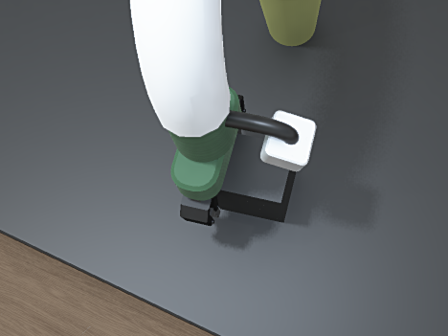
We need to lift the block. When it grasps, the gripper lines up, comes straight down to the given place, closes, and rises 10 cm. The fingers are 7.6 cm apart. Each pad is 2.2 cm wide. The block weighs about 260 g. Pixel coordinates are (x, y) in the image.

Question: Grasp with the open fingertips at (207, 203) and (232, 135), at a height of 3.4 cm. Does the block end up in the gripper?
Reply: Yes
